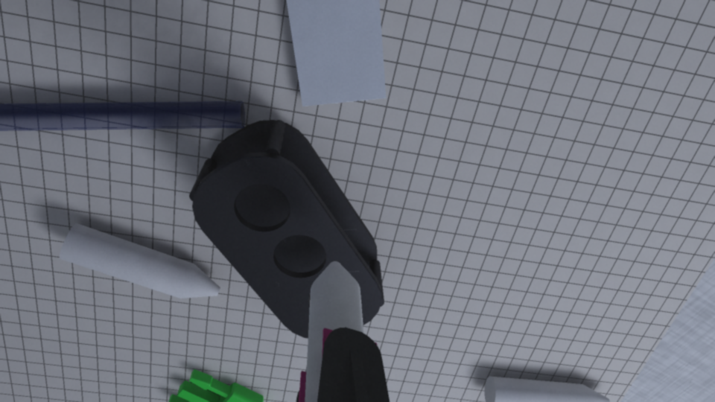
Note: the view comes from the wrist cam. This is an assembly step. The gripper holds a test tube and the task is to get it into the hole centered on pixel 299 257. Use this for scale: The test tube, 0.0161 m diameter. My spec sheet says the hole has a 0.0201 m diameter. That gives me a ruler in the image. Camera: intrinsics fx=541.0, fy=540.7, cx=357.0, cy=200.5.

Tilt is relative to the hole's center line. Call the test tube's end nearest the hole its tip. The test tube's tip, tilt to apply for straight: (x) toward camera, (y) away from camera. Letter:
x
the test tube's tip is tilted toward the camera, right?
no
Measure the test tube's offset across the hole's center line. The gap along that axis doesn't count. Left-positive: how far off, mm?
-12.8 mm
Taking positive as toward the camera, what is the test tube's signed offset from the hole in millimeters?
+9.1 mm
